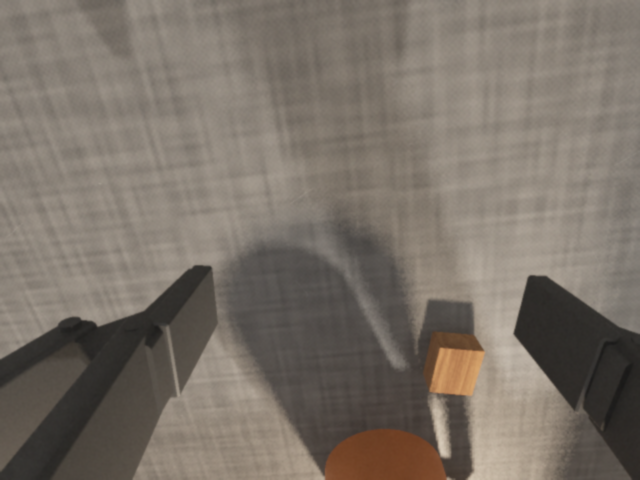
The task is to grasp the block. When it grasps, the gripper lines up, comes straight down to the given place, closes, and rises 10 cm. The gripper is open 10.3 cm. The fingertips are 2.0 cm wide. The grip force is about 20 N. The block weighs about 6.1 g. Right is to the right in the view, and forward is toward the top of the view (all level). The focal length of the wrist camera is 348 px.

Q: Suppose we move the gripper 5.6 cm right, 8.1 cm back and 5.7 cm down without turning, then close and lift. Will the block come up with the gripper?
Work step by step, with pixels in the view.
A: Open fingertips: (358, 371) and (540, 378)
Their height above the table: 0.6 cm
Way in: clear.
The fingers overlap it by 0.8 cm from their tips.
Width at the pads: 2.3 cm
Once gripped, the pads press on it head-on.
Weight: about 6.1 g
Center of mass: (452, 363), 0.9 cm horizontally from the middle of where it's gripped
The pads can hold that.
Answer: Yes.

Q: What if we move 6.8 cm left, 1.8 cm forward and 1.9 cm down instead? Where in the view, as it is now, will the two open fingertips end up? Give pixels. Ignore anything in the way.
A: (50, 225) and (320, 232)

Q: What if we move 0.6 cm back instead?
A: (217, 310) and (515, 320)

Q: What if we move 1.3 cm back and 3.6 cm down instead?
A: (243, 281) and (473, 288)
